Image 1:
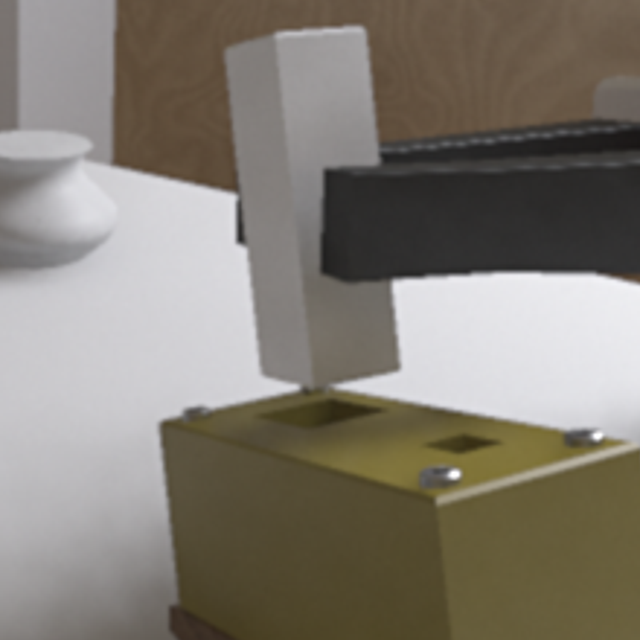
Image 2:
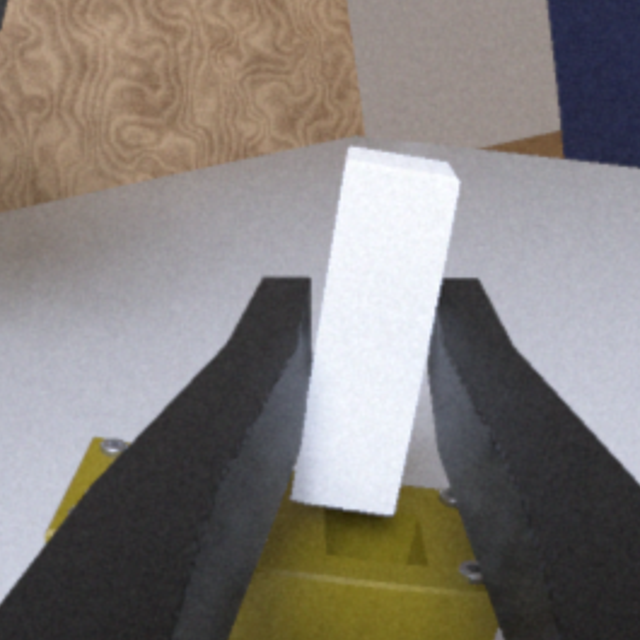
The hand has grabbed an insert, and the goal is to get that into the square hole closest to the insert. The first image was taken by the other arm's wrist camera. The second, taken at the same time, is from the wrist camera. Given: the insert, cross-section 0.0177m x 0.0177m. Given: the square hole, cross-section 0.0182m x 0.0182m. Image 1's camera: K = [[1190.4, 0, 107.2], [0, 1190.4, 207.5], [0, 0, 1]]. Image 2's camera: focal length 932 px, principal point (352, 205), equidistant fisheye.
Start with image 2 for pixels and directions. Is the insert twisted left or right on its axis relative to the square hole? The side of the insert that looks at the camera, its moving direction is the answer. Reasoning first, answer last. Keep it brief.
Across its tip, its midline runs from (297, 479) to (388, 493)
Matched to the square hole, that would run from (297, 480) to (388, 491)
So it's rolled about 3° left
So: left

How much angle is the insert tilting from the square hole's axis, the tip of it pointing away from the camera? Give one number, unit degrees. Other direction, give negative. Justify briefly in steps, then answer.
If it were straight, the insert would be seen about 62° from end-on
It's seen about 62° from end-on
Its tail end leans 62 - 62 = 0°
So: 0

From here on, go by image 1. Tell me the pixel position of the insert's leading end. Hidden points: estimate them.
(329, 374)

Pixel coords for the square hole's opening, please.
(319, 413)

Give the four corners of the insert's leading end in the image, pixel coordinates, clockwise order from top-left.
(264, 377), (342, 361), (397, 372), (314, 389)

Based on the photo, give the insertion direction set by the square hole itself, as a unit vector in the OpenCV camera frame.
[0.12, 0.99, 0.02]

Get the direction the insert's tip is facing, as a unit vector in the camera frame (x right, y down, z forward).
[0.11, 0.99, 0.03]

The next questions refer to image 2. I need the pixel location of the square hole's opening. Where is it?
(374, 534)

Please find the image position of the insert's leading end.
(342, 486)

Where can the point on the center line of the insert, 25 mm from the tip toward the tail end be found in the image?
(366, 358)

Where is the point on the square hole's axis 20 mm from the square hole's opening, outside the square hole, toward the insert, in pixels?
(395, 438)

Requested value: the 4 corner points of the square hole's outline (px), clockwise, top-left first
(324, 503), (418, 515), (428, 566), (325, 554)

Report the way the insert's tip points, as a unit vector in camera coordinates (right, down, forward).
[-0.16, 0.97, 0.19]

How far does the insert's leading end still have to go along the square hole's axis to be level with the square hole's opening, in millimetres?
8.1 mm

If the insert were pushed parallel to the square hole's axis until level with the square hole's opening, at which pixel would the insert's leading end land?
(335, 523)

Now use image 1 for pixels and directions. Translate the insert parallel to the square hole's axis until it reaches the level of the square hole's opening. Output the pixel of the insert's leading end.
(334, 420)
